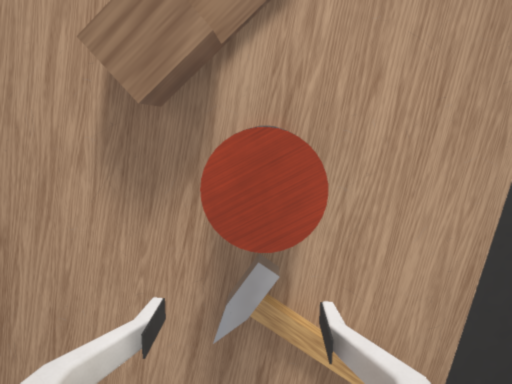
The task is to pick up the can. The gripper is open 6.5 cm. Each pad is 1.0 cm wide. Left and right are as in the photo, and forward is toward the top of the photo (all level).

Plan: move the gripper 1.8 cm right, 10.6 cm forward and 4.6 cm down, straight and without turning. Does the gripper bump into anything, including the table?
No

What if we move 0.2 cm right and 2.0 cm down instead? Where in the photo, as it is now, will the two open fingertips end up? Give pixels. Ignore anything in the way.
(180, 288) and (316, 291)

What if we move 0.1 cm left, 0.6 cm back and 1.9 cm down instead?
(173, 300) and (310, 303)
